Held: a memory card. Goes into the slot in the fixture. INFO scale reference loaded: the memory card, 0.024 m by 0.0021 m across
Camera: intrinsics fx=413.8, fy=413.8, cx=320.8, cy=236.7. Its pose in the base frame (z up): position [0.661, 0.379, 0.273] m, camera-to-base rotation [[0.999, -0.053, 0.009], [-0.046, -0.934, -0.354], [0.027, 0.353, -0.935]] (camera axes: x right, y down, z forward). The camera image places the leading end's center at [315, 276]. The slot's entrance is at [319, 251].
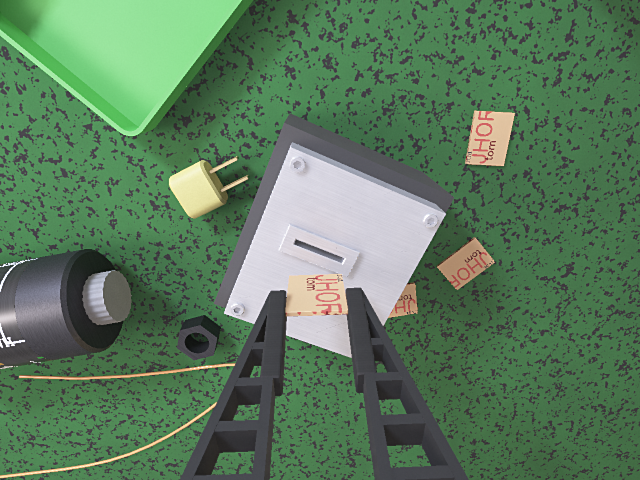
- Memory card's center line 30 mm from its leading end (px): [316, 310]
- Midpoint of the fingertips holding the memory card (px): [316, 297]
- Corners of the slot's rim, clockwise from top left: [296, 239], [344, 258], [342, 263], [293, 244]
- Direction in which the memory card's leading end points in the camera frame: [-0.03, -0.35, 0.94]
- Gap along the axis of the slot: 8 mm
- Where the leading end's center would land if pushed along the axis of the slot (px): [315, 269]
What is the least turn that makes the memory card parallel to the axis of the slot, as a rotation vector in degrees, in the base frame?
[0, 0, 0]
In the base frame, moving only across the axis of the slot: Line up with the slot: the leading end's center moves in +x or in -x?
+x
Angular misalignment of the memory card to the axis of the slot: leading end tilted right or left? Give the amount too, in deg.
0°
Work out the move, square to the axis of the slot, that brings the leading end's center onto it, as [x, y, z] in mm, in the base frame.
[2.4, 8.7, 0.0]
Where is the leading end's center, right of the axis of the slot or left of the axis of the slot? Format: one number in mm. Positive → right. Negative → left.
-2
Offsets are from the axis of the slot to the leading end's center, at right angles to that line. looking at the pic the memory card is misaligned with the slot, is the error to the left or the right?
to the left
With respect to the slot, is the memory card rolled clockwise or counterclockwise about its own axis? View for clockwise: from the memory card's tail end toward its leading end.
Counterclockwise
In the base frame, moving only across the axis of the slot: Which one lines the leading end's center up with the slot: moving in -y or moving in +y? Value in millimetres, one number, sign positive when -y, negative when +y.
-9
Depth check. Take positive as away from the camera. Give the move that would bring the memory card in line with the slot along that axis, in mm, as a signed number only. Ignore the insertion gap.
-9
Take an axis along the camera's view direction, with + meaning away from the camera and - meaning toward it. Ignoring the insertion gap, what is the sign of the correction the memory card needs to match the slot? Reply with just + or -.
-
